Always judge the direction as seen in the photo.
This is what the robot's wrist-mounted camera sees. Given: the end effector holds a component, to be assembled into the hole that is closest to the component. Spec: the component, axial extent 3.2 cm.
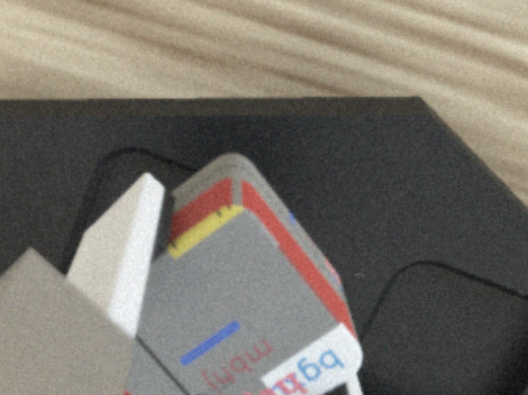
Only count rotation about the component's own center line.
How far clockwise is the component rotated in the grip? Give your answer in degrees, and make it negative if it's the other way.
8

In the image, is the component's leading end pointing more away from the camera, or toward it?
Away
